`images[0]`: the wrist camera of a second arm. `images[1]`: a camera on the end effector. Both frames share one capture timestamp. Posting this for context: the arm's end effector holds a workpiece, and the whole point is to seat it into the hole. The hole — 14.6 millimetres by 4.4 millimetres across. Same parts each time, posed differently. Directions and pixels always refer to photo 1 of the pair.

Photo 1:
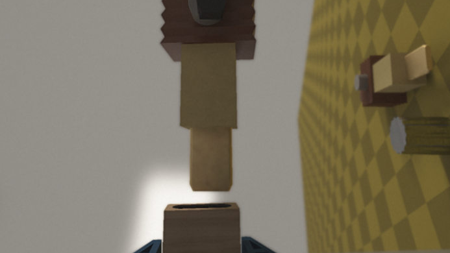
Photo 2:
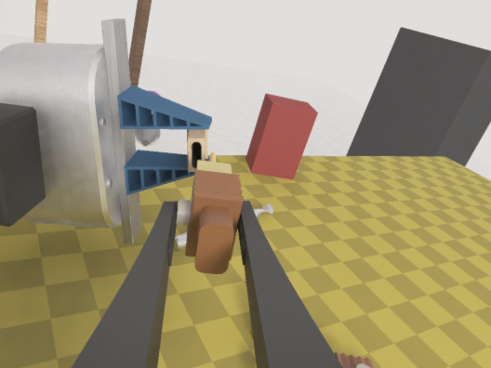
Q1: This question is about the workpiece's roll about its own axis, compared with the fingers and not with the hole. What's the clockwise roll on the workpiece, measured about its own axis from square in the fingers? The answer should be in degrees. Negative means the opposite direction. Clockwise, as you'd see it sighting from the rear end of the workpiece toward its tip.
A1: 7.6
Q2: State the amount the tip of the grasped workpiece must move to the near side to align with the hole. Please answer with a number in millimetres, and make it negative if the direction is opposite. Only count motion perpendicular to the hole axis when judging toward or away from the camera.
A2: 7.8
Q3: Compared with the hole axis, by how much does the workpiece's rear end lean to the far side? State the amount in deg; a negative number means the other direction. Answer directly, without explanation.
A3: 0.0
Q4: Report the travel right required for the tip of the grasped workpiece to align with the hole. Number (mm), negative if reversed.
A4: -2.5
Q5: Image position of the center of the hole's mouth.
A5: [202, 206]
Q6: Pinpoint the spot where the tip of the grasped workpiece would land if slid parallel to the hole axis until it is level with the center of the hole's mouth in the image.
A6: [211, 200]

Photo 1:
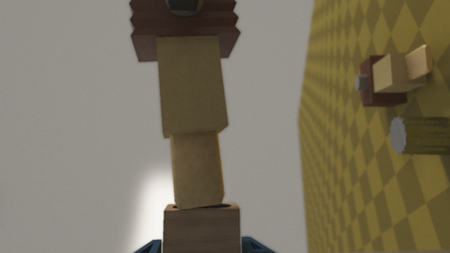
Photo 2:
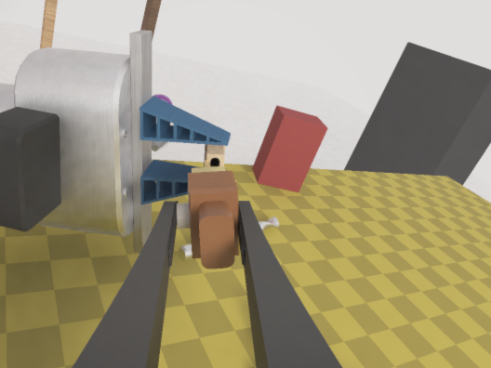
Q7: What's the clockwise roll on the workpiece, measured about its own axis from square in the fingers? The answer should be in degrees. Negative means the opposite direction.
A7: -2.5
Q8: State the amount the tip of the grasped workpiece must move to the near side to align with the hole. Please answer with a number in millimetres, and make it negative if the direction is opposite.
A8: -3.9
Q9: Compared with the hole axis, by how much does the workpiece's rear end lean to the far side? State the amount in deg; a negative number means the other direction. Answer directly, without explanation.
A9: 3.4
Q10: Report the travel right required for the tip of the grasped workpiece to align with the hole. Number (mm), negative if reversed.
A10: 0.4
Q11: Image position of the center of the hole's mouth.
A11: [202, 206]
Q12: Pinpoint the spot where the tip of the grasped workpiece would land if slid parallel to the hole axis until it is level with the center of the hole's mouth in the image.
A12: [200, 209]
